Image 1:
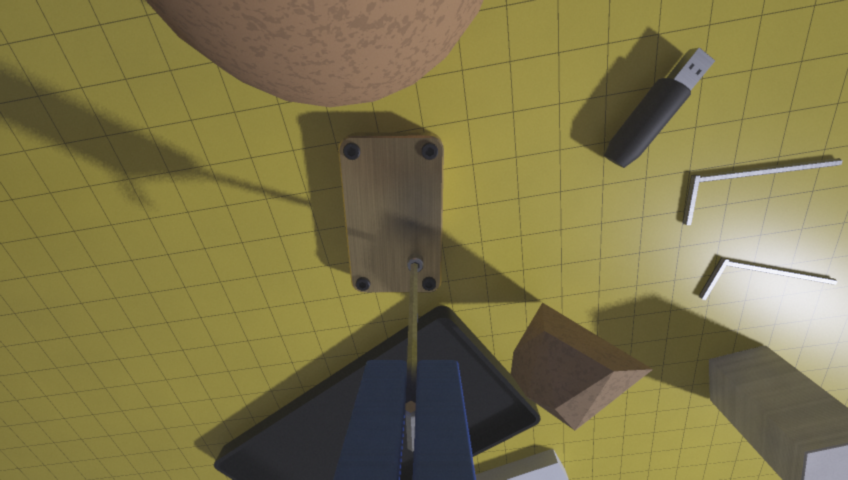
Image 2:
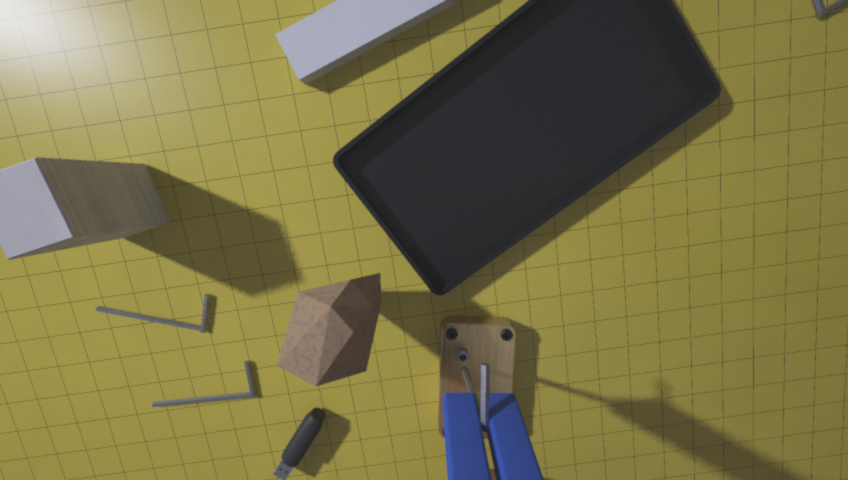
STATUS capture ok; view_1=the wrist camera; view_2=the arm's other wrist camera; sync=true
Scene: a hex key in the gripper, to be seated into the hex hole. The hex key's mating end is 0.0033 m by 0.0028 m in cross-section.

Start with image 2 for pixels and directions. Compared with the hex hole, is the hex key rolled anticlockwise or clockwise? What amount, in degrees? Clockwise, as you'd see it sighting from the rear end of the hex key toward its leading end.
Can't tell exactly from this view: somewhere between 22 deg clockwise and 12 deg anticlockwise. I'd look again from closer, or from another side.
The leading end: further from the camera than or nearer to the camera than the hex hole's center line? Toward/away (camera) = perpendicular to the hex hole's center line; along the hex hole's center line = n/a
Further
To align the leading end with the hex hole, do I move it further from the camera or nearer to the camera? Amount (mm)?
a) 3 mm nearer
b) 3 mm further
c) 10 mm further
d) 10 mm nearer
a
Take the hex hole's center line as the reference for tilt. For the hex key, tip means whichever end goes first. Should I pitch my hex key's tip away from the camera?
No.
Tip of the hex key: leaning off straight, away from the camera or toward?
Away
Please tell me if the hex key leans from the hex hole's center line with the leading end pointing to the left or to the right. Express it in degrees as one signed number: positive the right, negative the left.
-3
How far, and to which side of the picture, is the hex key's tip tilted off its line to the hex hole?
3° to the left
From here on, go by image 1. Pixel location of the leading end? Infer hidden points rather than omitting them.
(414, 265)
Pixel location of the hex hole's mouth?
(415, 265)
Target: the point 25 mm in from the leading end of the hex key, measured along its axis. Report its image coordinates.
(413, 313)
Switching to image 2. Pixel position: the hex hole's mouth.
(462, 357)
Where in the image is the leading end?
(464, 369)
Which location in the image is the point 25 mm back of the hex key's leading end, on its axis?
(471, 387)
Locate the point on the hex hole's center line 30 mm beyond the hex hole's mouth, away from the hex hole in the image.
(470, 392)
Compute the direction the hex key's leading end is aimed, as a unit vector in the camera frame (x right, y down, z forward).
[-0.01, 0.06, 1.00]
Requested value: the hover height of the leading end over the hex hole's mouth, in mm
6
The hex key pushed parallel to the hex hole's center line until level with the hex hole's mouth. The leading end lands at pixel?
(463, 363)
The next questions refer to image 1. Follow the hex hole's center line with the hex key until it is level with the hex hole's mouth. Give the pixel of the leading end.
(414, 259)
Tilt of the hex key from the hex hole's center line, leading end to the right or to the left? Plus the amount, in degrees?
1 deg left
